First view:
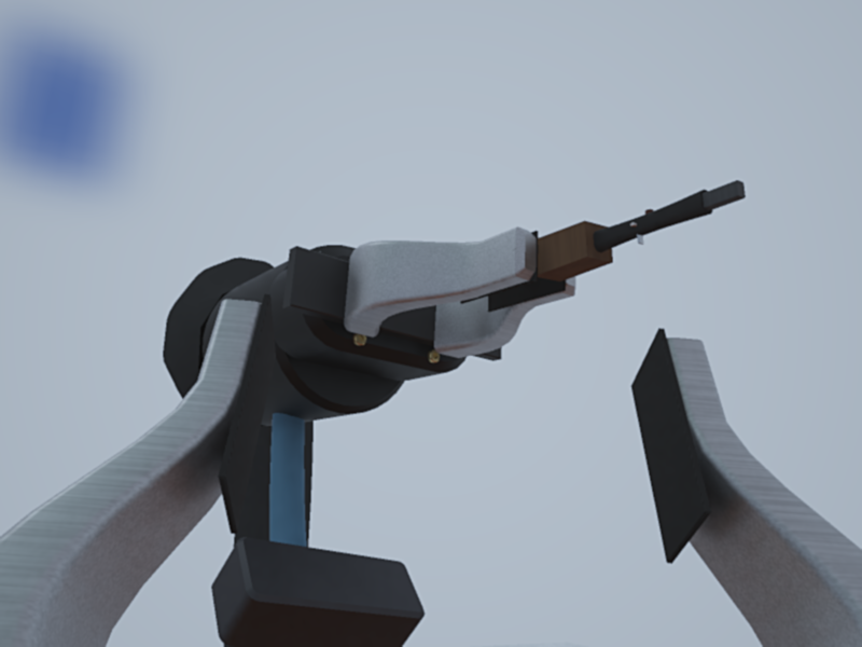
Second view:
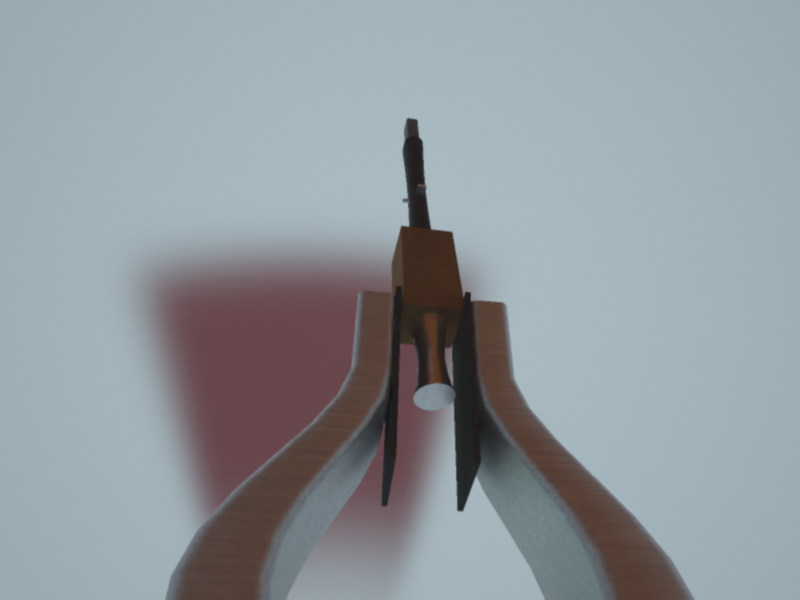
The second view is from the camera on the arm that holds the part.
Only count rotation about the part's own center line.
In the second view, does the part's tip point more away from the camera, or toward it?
Away

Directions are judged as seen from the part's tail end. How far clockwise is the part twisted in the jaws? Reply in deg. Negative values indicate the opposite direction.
5

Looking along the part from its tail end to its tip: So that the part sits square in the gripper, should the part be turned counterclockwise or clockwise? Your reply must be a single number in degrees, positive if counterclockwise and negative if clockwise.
5
